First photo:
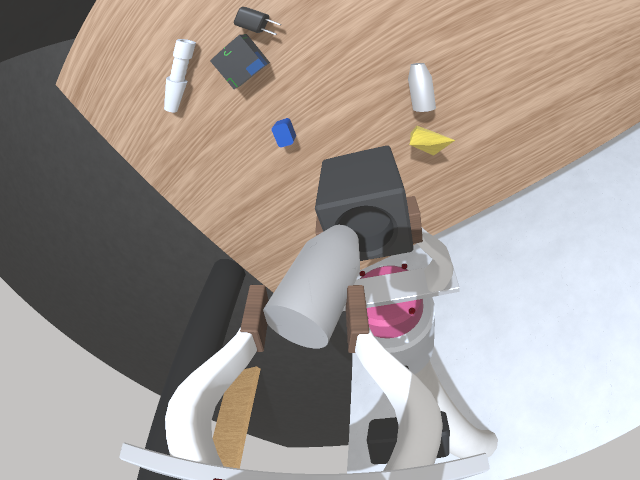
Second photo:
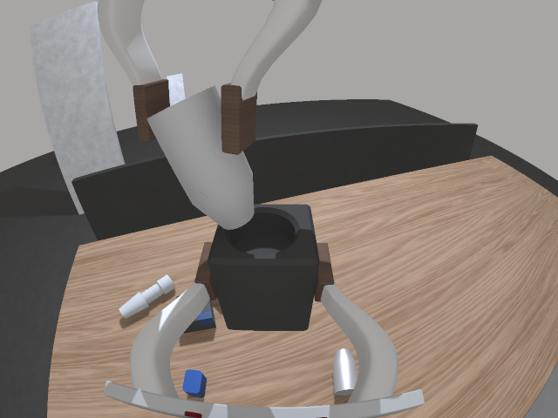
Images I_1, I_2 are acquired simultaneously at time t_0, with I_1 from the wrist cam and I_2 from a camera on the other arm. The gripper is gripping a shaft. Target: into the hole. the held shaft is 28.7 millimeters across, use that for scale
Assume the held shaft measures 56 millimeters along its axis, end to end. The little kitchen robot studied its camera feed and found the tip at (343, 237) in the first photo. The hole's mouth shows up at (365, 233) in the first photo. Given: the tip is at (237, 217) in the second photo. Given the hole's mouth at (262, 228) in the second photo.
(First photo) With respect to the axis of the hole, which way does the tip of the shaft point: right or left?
right
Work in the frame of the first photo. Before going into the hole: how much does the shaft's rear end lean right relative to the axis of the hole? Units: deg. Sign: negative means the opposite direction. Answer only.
-19
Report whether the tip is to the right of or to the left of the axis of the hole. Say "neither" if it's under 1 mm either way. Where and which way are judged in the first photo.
left
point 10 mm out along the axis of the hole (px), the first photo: (366, 245)
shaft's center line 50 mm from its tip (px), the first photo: (300, 316)
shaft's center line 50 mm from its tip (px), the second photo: (186, 115)
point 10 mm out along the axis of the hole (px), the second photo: (261, 210)
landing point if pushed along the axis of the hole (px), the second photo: (238, 224)
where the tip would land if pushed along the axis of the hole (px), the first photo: (343, 232)
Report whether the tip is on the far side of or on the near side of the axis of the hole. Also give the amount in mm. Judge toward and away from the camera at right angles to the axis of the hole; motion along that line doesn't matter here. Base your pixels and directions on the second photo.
far side, 4.4 mm
